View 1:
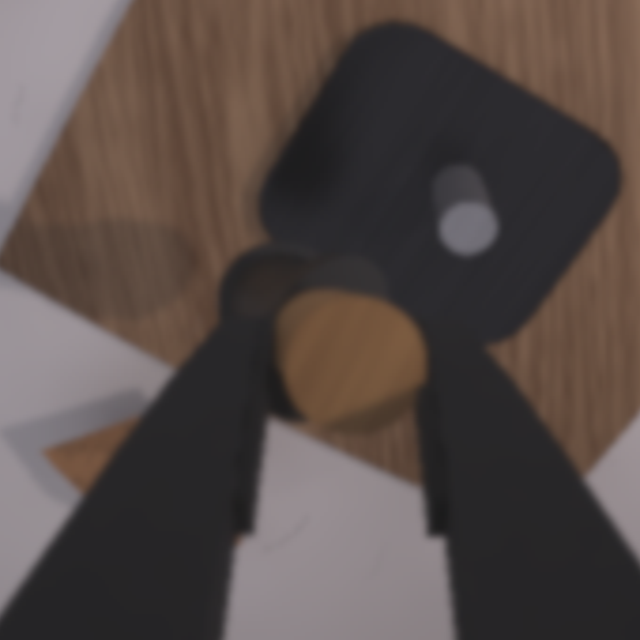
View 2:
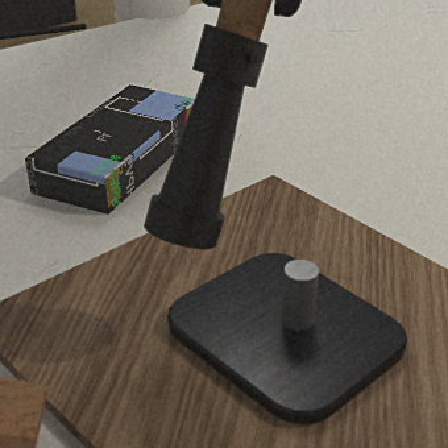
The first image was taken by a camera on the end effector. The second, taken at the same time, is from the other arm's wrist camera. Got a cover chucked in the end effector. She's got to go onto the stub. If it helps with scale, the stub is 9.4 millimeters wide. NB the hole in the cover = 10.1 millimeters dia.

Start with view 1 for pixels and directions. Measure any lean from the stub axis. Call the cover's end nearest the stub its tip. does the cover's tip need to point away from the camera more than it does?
no
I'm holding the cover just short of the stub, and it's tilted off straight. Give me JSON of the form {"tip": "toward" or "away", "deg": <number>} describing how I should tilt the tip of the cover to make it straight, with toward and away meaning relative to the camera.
{"tip": "toward", "deg": 23}
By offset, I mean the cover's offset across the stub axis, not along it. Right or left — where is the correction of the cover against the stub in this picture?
Right
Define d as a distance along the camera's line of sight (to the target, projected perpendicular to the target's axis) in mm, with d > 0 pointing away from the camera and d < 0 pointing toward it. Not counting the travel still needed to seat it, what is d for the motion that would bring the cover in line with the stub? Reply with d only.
-6.2
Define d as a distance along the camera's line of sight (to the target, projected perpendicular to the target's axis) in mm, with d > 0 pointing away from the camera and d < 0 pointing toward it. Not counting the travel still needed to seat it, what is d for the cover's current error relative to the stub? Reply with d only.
6.2
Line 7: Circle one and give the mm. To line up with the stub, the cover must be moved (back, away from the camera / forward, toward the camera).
Forward, toward the camera, 6.2 mm
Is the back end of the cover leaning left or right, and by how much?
Right, 11°
